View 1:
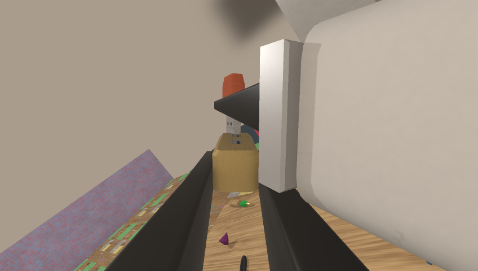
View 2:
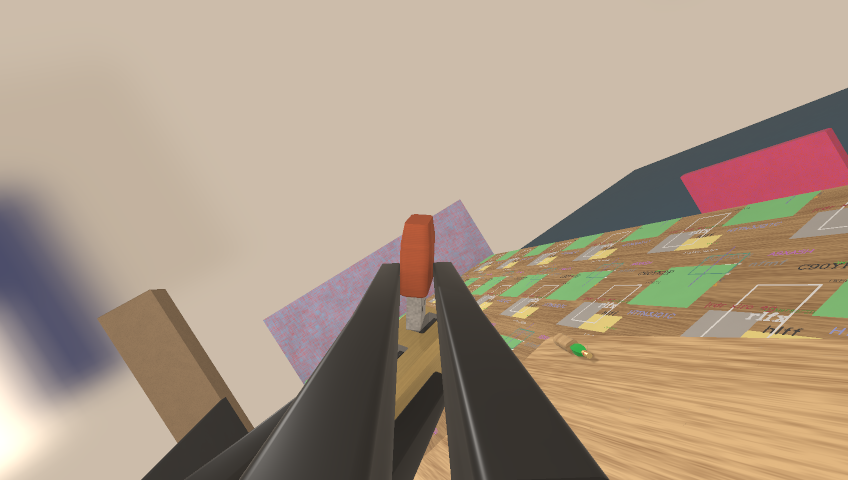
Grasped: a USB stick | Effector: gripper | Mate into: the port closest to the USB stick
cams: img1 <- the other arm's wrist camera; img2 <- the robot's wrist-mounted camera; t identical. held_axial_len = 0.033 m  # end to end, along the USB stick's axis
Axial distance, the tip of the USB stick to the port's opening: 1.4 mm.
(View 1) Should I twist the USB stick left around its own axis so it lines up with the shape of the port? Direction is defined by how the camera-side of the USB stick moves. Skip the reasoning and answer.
yes
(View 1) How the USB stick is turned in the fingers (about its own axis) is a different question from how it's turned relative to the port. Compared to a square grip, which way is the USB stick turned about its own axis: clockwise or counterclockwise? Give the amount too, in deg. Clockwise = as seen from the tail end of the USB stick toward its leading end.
clockwise, 9°
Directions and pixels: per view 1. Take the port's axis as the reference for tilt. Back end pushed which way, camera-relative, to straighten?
Toward the camera.
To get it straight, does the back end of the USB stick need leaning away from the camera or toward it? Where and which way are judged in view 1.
Toward the camera
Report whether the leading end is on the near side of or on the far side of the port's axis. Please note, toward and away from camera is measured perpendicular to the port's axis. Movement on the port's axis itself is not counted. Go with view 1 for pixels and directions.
near side
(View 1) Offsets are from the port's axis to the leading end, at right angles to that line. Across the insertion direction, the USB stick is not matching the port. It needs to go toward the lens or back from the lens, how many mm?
Back from the lens, 3.1 mm.
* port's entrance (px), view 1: (236, 135)
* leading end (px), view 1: (233, 133)
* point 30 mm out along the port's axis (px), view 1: (236, 84)
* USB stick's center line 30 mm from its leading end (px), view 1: (233, 82)
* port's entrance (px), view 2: (426, 322)
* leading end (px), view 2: (416, 321)
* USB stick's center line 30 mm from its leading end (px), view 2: (419, 230)
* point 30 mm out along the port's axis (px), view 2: (424, 234)
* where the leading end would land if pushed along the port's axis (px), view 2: (416, 325)
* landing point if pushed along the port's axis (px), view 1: (233, 135)
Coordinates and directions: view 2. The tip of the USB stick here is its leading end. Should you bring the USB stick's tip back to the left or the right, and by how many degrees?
The right, 3°
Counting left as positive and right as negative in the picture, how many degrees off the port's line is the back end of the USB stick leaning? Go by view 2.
-3°
